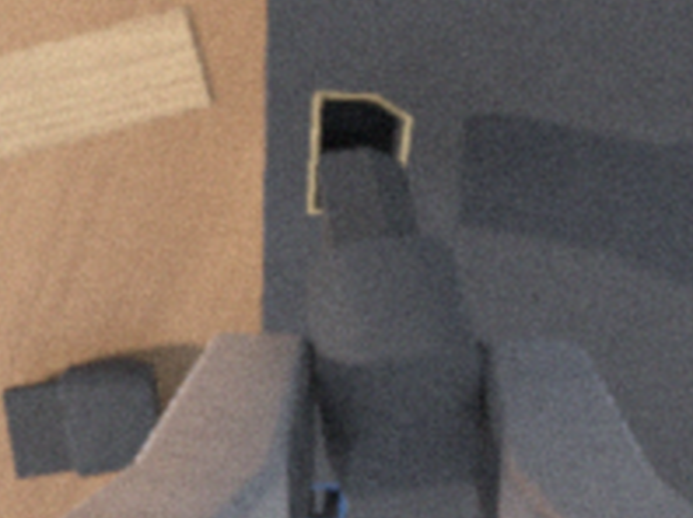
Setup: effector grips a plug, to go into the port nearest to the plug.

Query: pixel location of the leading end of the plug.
(361, 206)
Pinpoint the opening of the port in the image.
(358, 157)
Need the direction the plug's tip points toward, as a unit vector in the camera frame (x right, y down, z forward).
[-0.17, -0.74, 0.65]
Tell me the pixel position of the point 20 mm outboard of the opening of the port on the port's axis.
(358, 309)
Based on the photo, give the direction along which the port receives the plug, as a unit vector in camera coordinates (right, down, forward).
[-0.03, -0.76, 0.65]
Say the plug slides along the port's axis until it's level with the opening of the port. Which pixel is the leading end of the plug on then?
(361, 140)
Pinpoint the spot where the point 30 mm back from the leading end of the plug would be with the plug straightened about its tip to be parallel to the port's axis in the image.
(362, 469)
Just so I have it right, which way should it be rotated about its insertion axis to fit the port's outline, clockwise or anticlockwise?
Clockwise
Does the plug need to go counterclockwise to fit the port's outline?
No
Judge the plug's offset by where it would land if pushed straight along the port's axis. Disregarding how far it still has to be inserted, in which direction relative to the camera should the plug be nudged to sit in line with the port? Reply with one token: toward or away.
away
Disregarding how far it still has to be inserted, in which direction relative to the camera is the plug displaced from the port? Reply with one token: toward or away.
toward
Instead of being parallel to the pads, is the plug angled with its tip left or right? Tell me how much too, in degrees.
Left, 11°
